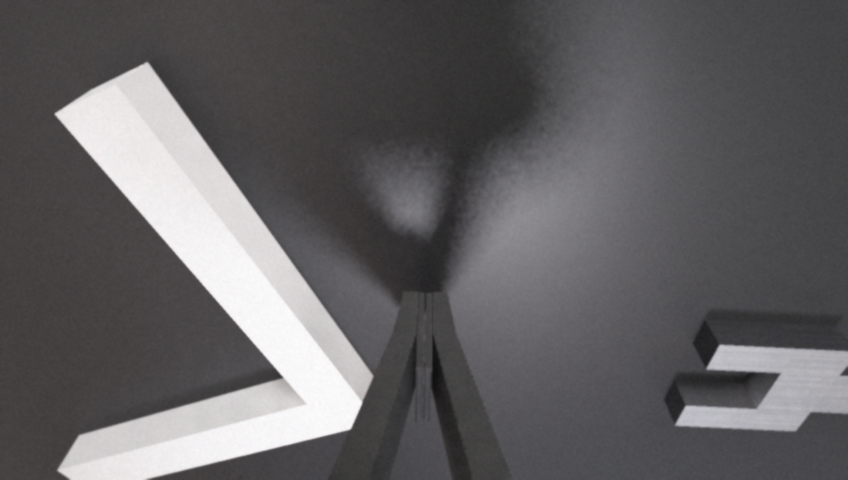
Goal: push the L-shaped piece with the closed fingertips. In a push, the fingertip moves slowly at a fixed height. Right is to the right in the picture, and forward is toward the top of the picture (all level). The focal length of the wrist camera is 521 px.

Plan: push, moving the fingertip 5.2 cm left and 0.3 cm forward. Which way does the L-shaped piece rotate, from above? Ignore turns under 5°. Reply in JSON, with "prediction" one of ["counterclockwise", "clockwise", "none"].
{"prediction": "counterclockwise"}

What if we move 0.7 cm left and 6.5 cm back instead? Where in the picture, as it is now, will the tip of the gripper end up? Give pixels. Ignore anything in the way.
(405, 444)

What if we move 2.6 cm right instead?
(512, 320)

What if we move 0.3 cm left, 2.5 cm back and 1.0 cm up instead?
(413, 399)

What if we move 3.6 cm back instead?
(424, 396)

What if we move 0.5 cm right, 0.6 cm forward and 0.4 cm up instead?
(440, 314)
